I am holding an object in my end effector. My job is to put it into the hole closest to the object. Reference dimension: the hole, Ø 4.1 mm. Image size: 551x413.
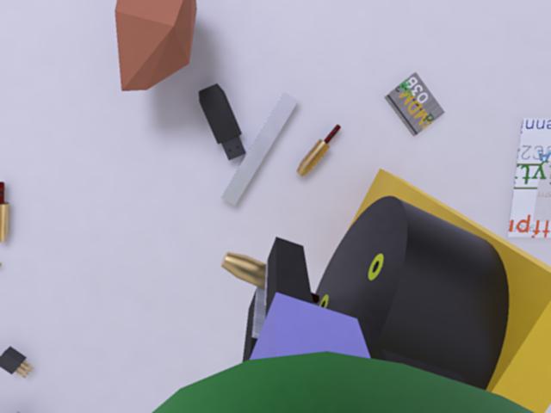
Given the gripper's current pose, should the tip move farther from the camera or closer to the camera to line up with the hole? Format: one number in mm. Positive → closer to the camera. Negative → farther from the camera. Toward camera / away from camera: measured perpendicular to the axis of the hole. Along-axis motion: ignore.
0.3
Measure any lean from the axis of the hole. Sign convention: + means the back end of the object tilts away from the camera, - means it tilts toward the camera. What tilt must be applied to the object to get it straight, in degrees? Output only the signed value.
+6
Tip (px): (318, 300)
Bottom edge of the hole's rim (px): (321, 310)
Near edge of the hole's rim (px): (324, 306)
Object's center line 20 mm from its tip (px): (271, 279)
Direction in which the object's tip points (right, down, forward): [0.88, 0.42, 0.21]
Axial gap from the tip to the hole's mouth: 2.4 mm
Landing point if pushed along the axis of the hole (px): (324, 302)
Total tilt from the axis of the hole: 6°
